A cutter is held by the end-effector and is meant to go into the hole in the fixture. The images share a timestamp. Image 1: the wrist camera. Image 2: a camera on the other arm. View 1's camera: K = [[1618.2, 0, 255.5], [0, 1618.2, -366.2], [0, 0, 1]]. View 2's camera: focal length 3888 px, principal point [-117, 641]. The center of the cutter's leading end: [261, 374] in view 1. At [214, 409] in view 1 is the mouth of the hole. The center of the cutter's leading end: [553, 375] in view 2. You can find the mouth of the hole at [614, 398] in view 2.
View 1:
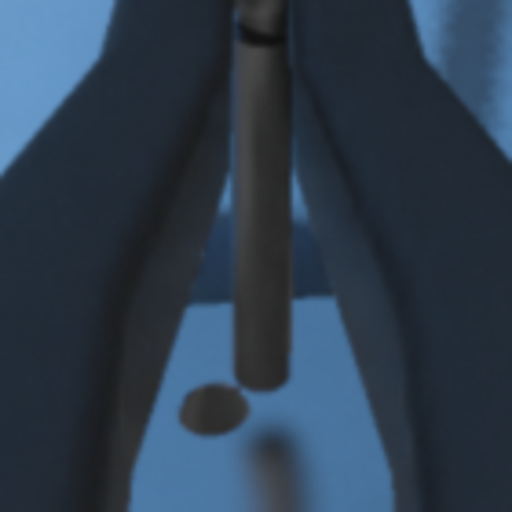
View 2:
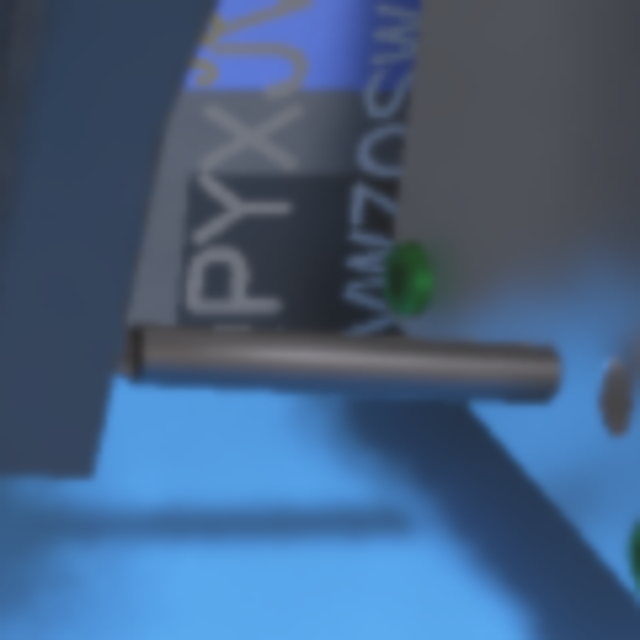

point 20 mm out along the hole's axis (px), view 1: [185, 172]
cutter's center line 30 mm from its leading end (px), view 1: [262, 29]
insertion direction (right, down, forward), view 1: [0.10, 0.96, 0.26]
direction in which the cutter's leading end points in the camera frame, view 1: [0.00, 0.93, 0.37]
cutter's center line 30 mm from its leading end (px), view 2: [136, 354]
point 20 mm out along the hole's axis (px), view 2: [342, 426]
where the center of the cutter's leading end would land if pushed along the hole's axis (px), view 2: [591, 371]
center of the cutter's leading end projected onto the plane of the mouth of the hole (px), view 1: [265, 407]
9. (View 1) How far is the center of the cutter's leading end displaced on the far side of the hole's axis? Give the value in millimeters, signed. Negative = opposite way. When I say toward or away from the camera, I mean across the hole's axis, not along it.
-1
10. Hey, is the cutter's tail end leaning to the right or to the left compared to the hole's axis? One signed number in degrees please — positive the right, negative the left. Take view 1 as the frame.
4.8
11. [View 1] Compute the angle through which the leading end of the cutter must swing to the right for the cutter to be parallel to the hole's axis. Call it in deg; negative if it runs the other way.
4.8
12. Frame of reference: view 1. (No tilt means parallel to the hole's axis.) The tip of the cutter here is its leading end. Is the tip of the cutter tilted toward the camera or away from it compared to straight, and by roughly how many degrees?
Away from the camera, 6.6°
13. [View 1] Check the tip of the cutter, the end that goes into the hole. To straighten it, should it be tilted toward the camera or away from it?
Toward the camera
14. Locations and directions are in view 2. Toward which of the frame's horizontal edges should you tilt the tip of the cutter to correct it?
Toward the top edge
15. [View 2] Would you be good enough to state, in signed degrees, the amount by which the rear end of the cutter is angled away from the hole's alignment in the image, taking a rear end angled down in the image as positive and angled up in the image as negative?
-7.9°
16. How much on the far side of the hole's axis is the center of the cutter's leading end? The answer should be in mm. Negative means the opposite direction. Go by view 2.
3
